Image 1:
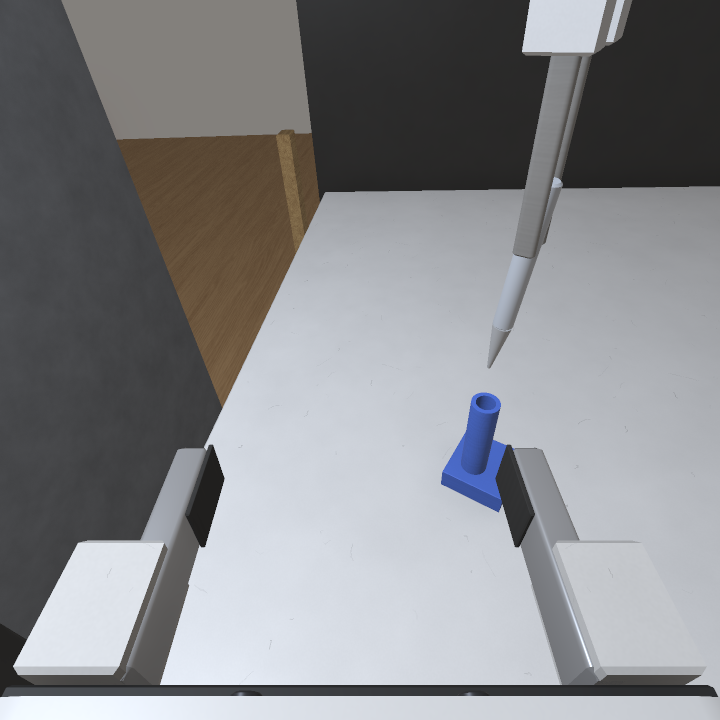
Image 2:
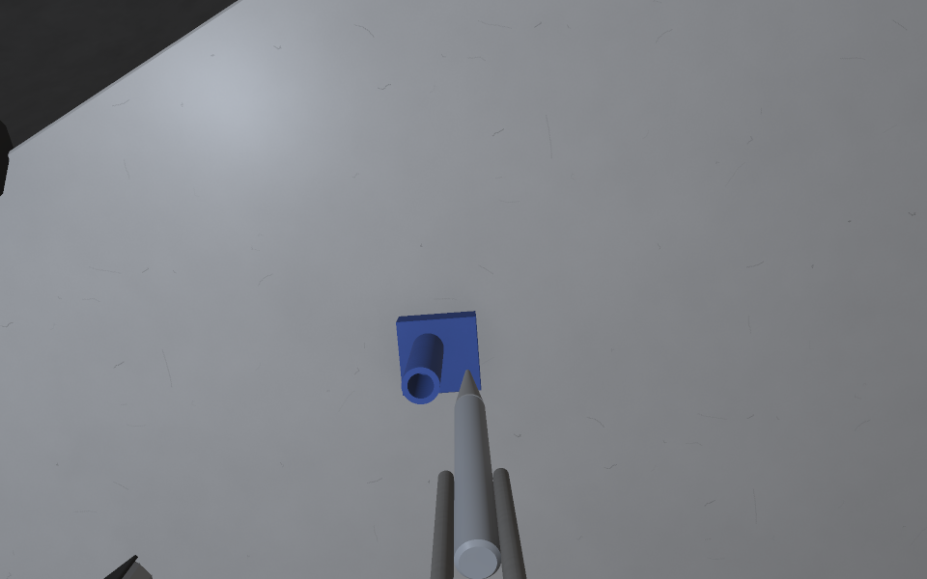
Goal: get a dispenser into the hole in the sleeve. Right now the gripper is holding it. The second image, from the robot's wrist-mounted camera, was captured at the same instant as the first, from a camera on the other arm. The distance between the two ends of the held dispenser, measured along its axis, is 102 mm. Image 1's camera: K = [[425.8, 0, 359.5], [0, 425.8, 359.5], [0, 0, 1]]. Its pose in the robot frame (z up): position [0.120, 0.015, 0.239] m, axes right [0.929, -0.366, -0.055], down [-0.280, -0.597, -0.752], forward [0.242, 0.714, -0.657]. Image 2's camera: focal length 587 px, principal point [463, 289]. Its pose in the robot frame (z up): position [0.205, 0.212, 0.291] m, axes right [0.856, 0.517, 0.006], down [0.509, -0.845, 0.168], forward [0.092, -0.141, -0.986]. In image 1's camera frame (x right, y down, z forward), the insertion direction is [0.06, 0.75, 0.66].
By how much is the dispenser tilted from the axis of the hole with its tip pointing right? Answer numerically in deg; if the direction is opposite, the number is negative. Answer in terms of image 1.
-5

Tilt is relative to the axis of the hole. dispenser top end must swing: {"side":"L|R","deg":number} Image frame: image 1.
{"side":"L","deg":5}

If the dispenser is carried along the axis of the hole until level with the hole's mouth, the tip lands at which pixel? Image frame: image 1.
[486, 377]

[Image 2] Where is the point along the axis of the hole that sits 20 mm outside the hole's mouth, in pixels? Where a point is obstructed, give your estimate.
[416, 404]

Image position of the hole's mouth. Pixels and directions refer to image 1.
[485, 402]

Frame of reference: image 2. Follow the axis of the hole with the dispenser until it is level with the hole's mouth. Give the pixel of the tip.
[467, 366]

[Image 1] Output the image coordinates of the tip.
[488, 367]

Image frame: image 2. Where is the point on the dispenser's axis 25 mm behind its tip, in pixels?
[469, 401]

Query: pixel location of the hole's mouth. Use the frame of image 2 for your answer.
[420, 385]

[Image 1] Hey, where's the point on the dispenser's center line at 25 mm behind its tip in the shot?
[500, 332]

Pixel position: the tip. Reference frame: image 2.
[467, 372]

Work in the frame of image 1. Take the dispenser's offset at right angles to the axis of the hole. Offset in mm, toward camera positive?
-20 mm

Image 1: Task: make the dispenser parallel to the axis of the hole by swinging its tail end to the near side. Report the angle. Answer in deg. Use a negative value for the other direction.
-1

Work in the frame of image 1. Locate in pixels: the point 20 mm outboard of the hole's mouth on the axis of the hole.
[491, 375]

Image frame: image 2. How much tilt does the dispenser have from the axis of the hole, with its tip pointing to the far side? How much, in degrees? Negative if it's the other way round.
-5

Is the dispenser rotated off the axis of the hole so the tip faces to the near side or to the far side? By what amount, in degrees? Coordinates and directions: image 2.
5° to the near side
